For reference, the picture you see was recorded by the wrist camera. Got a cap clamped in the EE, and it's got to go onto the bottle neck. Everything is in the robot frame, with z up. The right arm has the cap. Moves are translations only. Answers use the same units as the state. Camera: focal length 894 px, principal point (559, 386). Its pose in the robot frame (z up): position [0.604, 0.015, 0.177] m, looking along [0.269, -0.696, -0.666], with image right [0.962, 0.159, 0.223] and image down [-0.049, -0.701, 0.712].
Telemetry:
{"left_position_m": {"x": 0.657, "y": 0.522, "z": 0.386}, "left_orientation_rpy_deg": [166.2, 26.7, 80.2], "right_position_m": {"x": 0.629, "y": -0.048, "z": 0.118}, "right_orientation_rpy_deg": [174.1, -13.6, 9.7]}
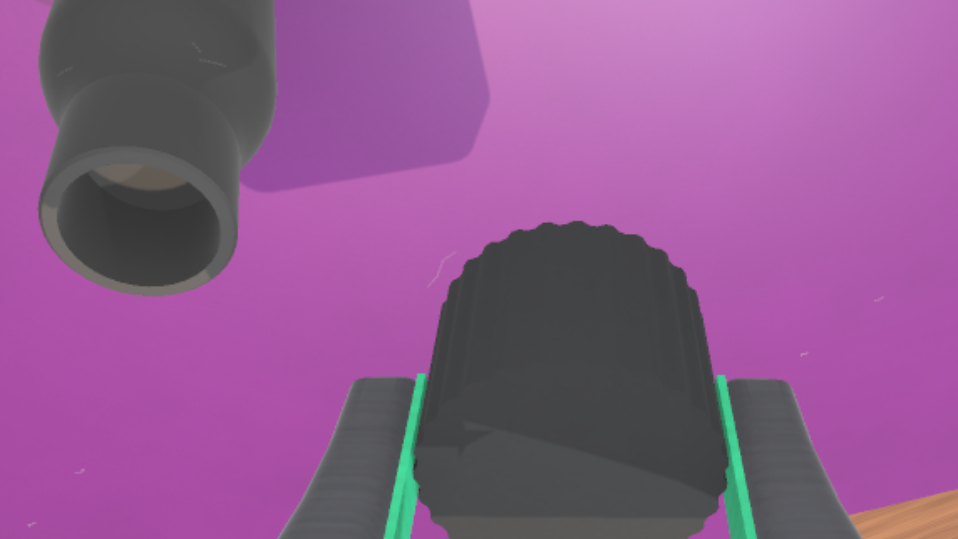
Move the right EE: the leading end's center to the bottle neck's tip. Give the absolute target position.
{"x": 0.583, "y": -0.055, "z": 0.089}
